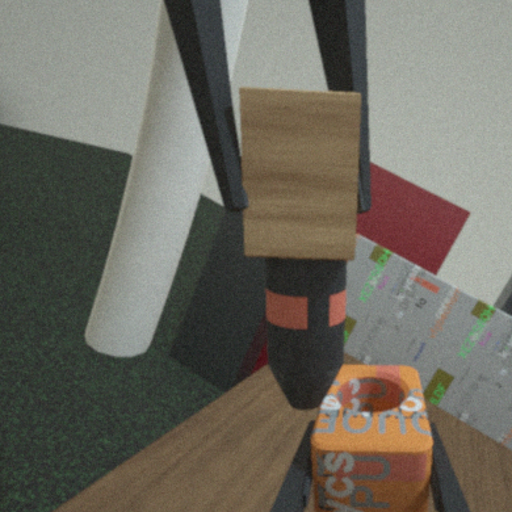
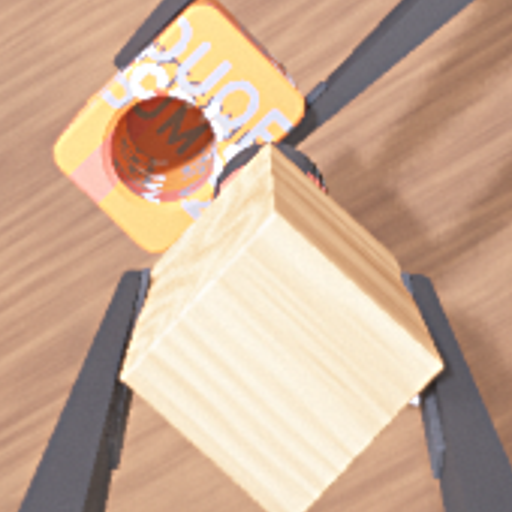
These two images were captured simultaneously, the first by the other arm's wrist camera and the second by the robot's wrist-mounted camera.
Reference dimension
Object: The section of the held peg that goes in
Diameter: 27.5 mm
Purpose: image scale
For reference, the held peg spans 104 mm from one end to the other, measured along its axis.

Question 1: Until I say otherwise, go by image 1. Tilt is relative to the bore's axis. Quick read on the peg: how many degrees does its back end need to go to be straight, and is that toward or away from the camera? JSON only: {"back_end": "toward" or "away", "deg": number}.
{"back_end": "toward", "deg": 2}

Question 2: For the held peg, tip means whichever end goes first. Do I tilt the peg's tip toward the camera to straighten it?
No.

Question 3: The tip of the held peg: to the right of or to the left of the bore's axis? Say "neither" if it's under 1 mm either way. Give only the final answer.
left

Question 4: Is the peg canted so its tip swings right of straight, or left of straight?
Left

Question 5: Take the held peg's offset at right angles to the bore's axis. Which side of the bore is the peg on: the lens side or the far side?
the lens side

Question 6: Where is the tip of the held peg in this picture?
[306, 401]

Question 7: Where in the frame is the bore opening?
[370, 389]

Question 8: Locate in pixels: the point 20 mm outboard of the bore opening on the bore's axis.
[371, 345]

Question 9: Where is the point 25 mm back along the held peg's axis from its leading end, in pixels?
[306, 339]

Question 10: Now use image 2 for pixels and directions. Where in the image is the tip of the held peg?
[268, 180]

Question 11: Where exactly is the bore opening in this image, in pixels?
[163, 150]

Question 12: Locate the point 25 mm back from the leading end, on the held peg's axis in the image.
[270, 209]

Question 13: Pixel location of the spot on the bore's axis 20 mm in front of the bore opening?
[159, 170]

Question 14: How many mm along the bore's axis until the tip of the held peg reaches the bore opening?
3.2 mm

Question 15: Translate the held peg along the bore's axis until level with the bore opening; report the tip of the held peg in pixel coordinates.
[267, 177]

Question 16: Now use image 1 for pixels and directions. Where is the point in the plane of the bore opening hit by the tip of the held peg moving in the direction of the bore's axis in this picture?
[306, 408]
